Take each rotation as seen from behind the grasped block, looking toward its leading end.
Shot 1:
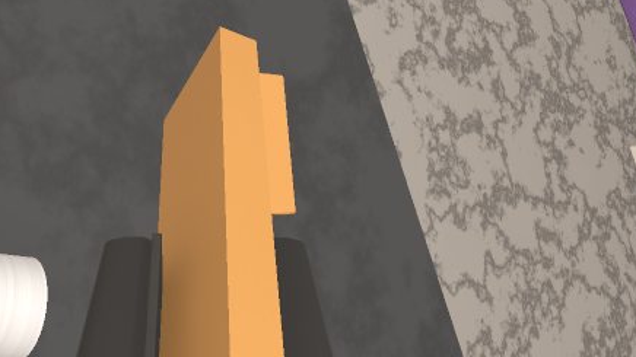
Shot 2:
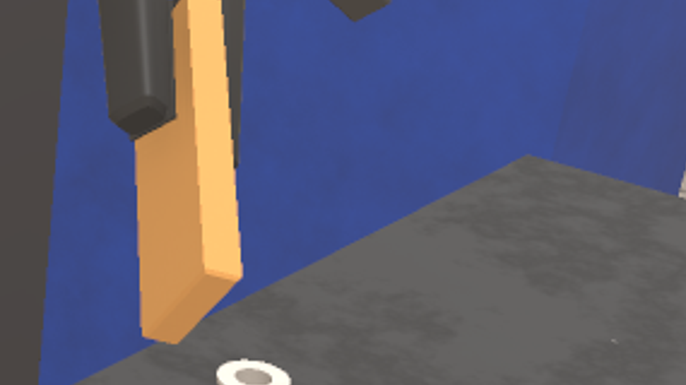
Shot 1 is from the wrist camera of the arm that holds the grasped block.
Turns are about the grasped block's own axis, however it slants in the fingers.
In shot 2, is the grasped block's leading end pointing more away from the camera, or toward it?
Toward
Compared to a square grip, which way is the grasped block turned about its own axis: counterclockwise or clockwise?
Clockwise
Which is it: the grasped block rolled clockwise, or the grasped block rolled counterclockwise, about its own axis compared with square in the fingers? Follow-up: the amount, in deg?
Clockwise, 26°
